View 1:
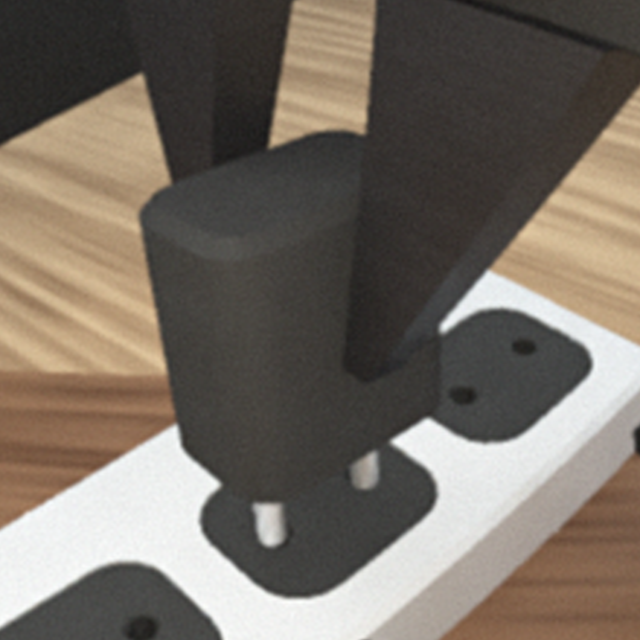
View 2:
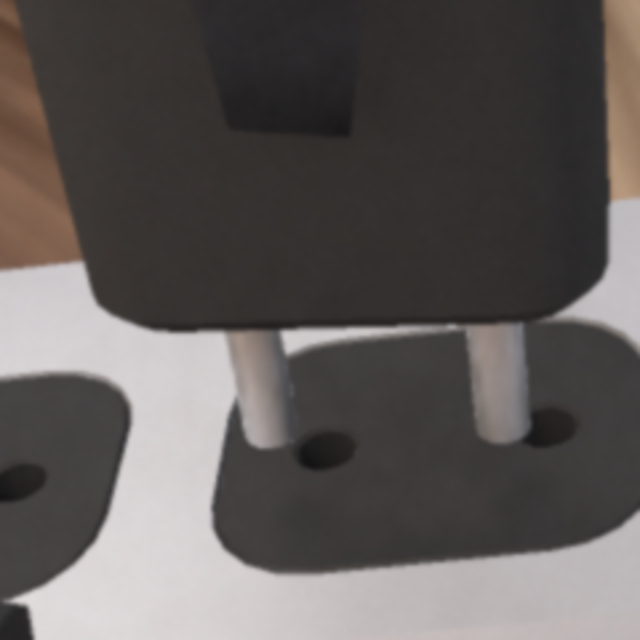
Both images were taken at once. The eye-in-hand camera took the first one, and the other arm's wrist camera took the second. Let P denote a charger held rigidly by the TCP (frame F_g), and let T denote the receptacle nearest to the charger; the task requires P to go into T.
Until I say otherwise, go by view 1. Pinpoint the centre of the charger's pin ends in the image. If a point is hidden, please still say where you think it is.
(320, 509)
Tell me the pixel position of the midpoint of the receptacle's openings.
(319, 502)
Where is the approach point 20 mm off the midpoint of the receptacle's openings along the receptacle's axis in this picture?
(313, 416)
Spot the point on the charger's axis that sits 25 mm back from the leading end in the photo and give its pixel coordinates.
(308, 382)
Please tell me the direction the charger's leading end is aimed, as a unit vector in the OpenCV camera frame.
[0.12, 0.88, 0.45]
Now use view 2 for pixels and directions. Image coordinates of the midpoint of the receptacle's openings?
(435, 435)
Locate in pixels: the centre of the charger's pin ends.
(388, 434)
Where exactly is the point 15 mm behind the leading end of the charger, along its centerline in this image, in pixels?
(365, 274)
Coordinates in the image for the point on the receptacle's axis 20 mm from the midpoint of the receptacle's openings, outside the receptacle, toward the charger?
(392, 241)
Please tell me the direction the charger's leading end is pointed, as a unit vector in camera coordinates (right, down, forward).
[0.06, 0.79, 0.61]
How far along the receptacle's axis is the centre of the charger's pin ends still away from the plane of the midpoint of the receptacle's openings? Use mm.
4.0 mm
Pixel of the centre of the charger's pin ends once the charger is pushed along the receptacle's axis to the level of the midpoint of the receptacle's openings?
(396, 470)
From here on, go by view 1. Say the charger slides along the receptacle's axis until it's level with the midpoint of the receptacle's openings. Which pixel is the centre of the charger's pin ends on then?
(321, 525)
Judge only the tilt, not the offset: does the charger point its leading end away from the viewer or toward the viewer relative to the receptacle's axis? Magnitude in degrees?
7 degrees toward
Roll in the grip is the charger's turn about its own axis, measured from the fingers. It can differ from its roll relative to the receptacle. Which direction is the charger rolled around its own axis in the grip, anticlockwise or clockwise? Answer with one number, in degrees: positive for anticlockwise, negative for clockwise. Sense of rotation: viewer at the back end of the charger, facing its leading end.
-4
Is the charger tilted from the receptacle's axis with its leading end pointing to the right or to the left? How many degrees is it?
1 degree right
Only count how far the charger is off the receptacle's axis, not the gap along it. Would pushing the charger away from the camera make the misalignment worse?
No
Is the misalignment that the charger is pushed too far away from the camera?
No
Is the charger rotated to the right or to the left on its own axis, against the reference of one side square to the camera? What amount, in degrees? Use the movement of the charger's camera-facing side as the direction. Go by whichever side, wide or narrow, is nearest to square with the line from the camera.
36 degrees right
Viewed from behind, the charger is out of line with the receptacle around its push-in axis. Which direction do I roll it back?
Counterclockwise
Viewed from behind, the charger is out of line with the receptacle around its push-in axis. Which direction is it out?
Clockwise
